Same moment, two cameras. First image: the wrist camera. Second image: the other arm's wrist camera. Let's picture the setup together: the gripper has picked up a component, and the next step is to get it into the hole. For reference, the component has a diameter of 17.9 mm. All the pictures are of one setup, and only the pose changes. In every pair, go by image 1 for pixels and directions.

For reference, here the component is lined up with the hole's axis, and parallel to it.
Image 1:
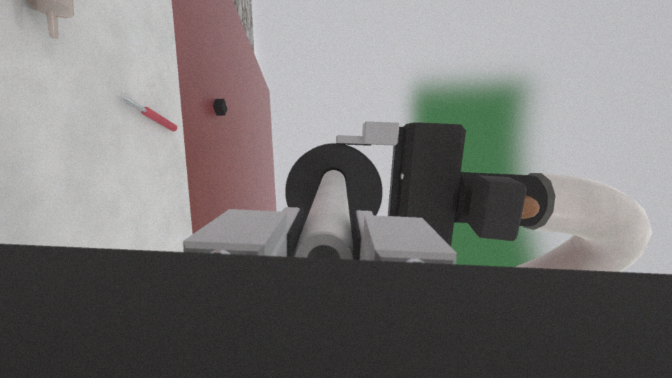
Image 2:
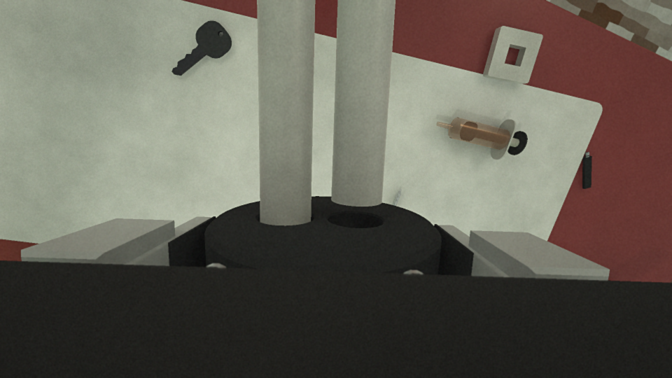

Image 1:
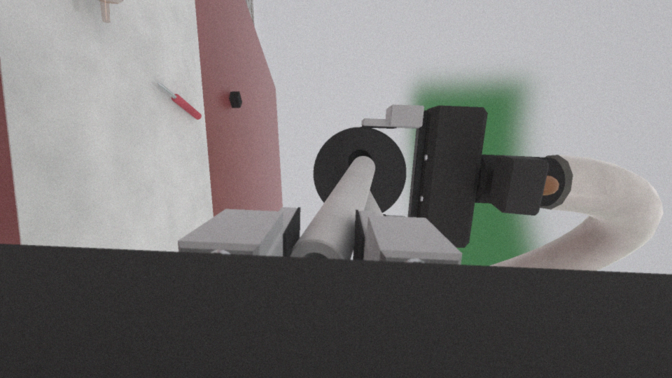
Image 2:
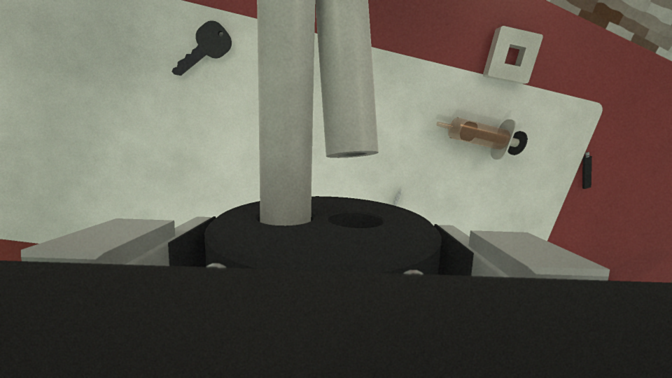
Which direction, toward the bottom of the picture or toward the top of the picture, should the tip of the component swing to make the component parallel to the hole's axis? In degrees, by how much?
6 degrees down
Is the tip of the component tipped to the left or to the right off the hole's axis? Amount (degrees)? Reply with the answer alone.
10 degrees right
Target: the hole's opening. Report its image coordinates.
(360, 161)
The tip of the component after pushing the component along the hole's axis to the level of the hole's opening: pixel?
(360, 164)
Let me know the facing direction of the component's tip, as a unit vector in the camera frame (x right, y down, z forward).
[0.19, -0.28, 0.94]

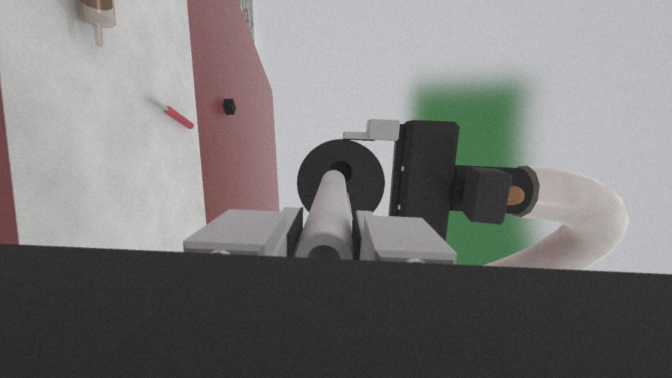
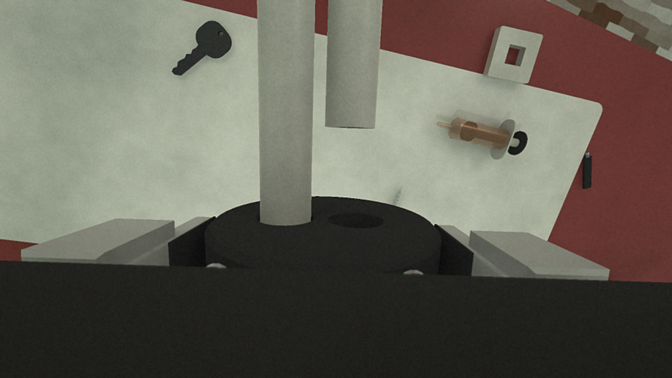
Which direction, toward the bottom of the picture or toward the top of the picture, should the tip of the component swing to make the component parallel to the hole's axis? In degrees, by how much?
0 degrees
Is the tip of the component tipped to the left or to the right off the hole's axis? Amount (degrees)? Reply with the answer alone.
0 degrees
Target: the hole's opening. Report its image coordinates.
(340, 172)
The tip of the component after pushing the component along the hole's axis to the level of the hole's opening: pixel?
(334, 175)
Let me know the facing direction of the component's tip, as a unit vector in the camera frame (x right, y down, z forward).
[0.01, -0.19, 0.98]
